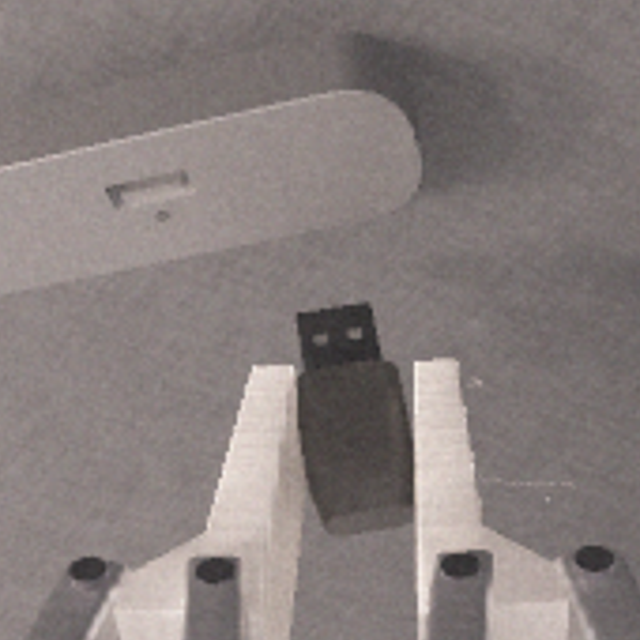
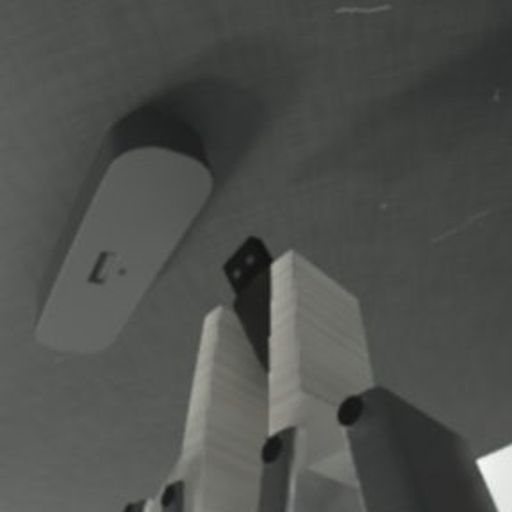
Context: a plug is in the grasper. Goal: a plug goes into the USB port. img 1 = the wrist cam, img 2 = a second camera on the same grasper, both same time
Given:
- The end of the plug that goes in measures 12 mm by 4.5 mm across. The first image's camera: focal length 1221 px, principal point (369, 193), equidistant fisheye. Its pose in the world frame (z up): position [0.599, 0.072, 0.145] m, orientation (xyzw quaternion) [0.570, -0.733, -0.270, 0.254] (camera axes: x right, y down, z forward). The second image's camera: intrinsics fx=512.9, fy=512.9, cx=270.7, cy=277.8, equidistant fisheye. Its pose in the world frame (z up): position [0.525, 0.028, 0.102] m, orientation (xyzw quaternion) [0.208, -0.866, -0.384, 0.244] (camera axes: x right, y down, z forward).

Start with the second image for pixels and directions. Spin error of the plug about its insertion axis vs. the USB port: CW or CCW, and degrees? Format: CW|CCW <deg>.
CW 9

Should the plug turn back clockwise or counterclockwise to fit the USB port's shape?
counterclockwise

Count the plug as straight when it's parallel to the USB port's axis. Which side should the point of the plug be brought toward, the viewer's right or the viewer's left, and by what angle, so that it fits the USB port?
The viewer's right, 9°
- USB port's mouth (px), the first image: (149, 190)
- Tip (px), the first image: (333, 314)
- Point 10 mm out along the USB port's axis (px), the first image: (145, 239)
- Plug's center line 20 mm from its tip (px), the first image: (353, 423)
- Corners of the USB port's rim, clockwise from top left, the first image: (104, 187), (184, 169), (195, 193), (116, 211)
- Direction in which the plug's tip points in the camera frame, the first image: [-0.16, -0.76, 0.63]
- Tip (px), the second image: (241, 252)
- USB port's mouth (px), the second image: (102, 268)
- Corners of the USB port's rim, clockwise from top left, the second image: (102, 250), (120, 254), (103, 285), (86, 281)
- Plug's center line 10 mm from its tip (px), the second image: (256, 281)
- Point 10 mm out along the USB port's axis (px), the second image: (105, 299)
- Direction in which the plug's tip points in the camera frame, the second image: [-0.40, -0.74, 0.54]
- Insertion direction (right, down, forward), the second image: [-0.26, -0.77, 0.59]
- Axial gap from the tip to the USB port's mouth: 4 mm
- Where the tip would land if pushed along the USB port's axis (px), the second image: (237, 240)
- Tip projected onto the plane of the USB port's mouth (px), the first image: (332, 293)

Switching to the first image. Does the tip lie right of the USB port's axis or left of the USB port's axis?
Right

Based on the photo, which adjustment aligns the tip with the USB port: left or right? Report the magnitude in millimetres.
28 mm left
